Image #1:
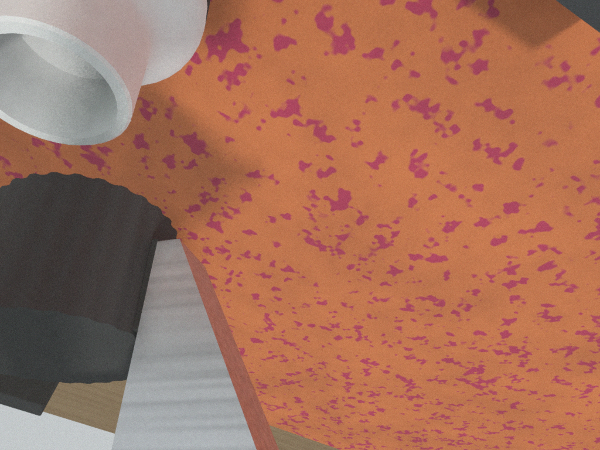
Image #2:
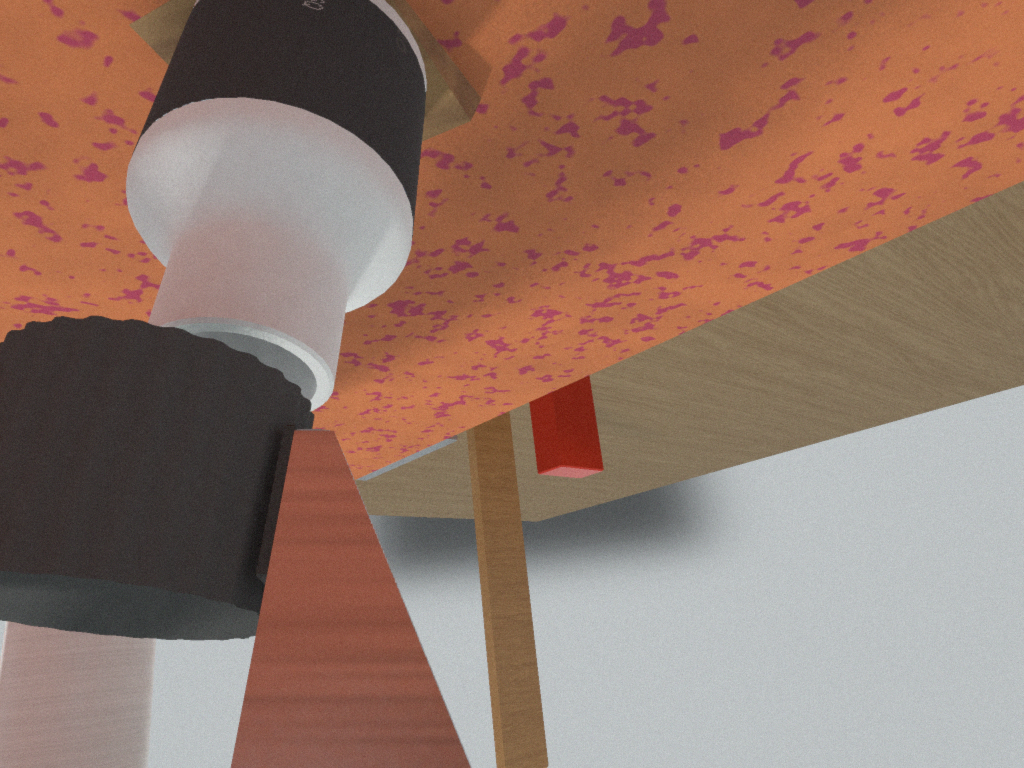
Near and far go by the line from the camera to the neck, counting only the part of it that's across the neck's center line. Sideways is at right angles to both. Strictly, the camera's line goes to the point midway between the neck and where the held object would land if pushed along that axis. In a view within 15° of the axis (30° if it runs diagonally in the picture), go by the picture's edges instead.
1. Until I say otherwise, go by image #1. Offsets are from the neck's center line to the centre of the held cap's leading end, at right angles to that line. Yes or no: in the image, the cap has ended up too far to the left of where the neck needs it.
No

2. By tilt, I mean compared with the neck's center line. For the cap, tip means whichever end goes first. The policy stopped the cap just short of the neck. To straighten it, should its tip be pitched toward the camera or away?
Its tip should be pitched toward the camera.

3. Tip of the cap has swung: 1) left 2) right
2

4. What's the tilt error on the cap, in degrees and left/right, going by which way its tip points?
2° right

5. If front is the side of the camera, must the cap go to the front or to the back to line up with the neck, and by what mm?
To the front, 16.1 mm.
